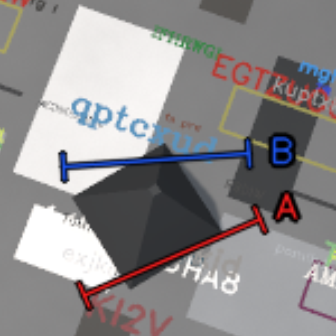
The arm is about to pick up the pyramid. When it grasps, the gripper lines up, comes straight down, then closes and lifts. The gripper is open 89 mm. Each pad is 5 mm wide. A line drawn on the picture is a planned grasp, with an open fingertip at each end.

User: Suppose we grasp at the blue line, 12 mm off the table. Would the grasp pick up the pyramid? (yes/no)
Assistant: no
